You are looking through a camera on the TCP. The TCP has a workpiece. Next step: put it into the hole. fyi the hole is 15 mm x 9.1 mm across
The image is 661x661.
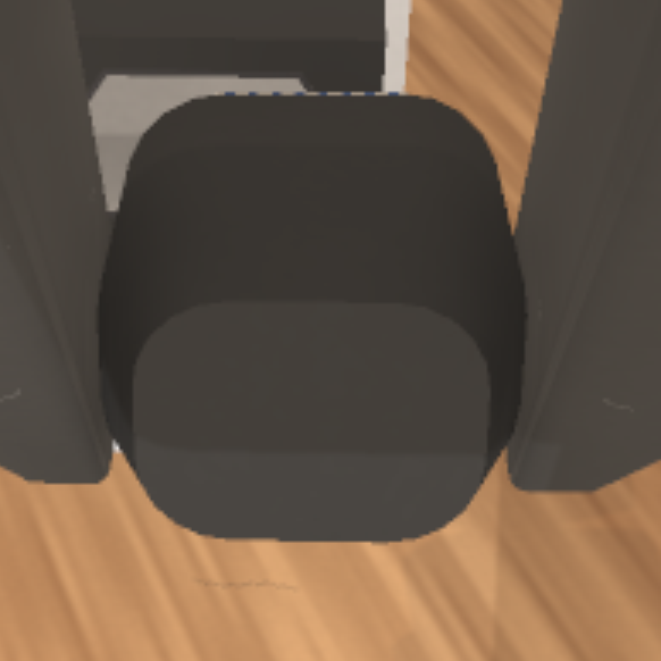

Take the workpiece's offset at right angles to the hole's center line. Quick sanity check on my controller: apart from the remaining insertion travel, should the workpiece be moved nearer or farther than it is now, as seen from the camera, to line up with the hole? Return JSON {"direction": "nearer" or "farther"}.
{"direction": "farther"}
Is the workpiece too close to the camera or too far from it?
Too close
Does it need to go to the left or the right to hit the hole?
left
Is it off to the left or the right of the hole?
right
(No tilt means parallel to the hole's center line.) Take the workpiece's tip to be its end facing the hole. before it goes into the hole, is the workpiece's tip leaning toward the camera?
no
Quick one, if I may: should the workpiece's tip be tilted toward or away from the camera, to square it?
Toward
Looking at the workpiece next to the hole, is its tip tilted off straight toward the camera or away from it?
Its tip is tilted off away from the camera.
